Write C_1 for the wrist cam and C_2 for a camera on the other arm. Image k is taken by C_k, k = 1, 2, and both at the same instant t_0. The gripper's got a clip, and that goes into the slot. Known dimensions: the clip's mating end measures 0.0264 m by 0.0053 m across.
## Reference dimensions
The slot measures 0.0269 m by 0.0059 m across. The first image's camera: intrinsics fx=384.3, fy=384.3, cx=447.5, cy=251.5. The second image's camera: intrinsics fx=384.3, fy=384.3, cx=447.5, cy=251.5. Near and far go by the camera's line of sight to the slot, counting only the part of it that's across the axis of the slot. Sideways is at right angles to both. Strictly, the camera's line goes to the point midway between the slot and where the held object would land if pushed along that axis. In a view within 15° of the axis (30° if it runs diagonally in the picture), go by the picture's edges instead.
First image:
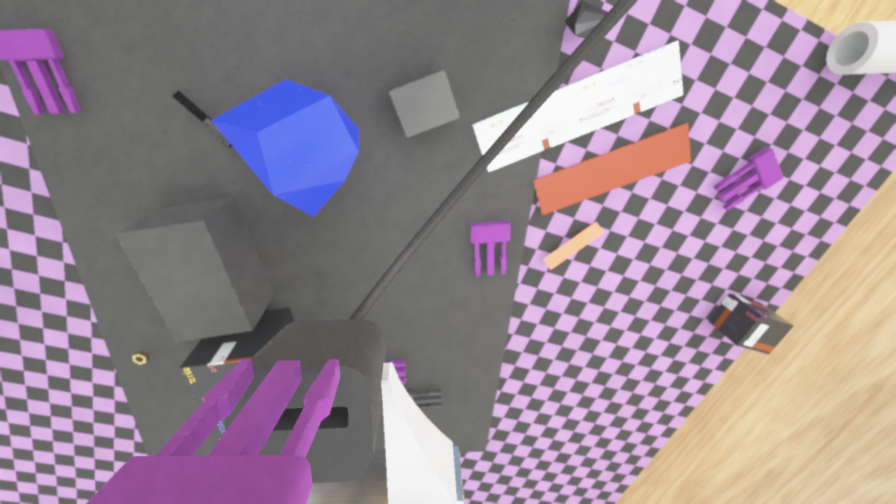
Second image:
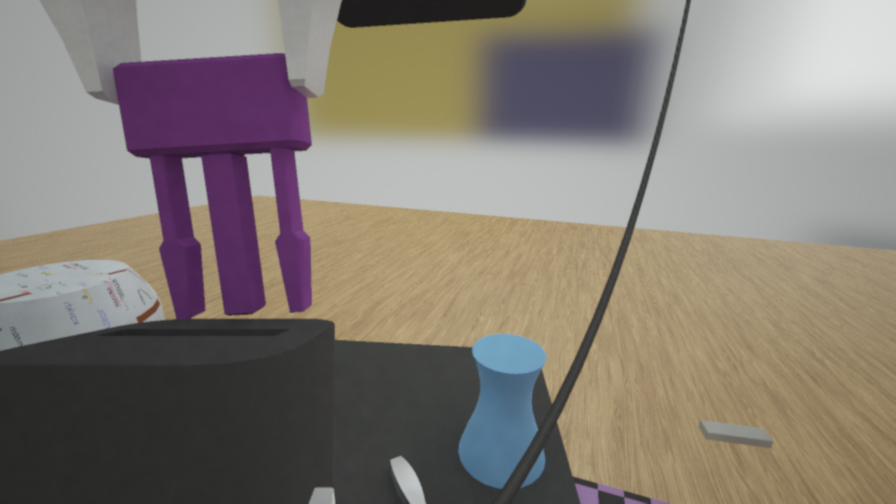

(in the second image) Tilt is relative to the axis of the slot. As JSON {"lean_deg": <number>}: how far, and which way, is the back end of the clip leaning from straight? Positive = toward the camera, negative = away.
{"lean_deg": 6}
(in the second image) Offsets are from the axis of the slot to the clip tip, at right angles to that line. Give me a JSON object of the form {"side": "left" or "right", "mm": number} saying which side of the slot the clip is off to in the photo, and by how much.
{"side": "right", "mm": 7.3}
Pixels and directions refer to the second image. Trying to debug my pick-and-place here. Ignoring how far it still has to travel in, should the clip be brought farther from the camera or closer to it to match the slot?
Closer
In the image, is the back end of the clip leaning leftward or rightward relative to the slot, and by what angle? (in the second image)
Leftward, 8°
